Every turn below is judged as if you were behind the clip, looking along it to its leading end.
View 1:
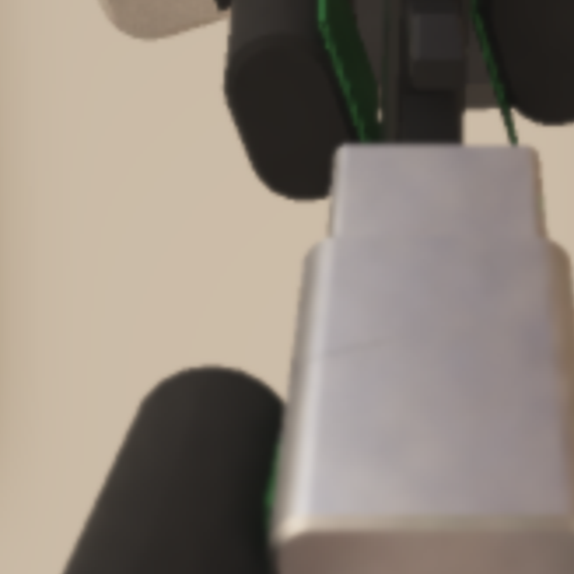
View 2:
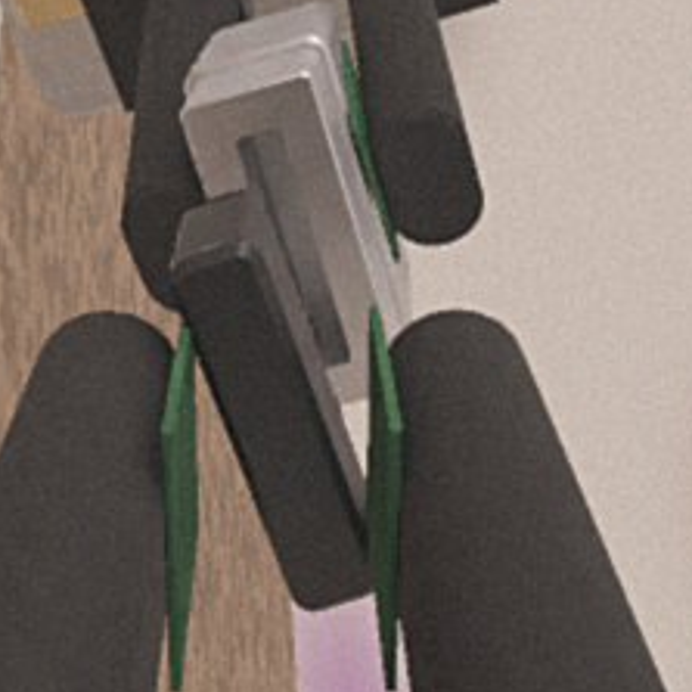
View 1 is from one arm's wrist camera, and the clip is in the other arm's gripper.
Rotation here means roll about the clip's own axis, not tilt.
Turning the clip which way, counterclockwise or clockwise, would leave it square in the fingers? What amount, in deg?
Clockwise, 19°
